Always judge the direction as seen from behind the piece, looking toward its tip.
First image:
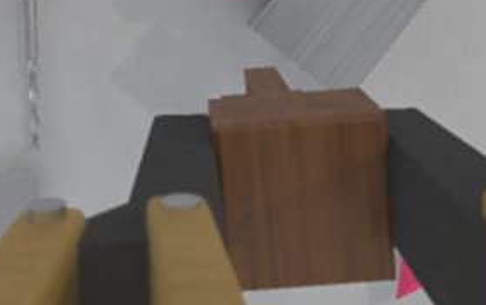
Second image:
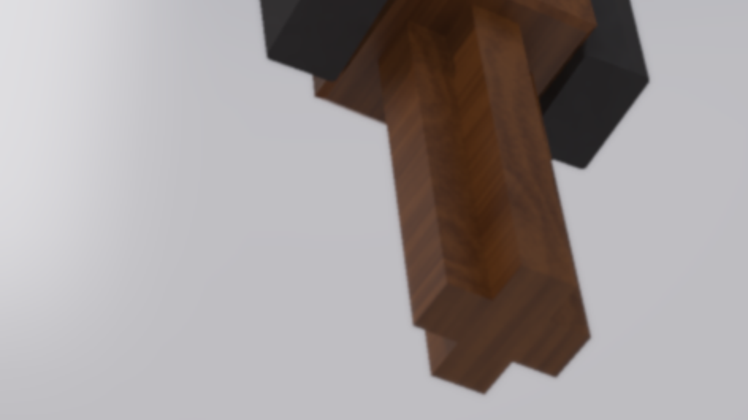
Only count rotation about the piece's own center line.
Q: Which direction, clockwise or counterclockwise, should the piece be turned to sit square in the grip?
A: clockwise

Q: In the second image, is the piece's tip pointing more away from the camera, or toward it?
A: toward
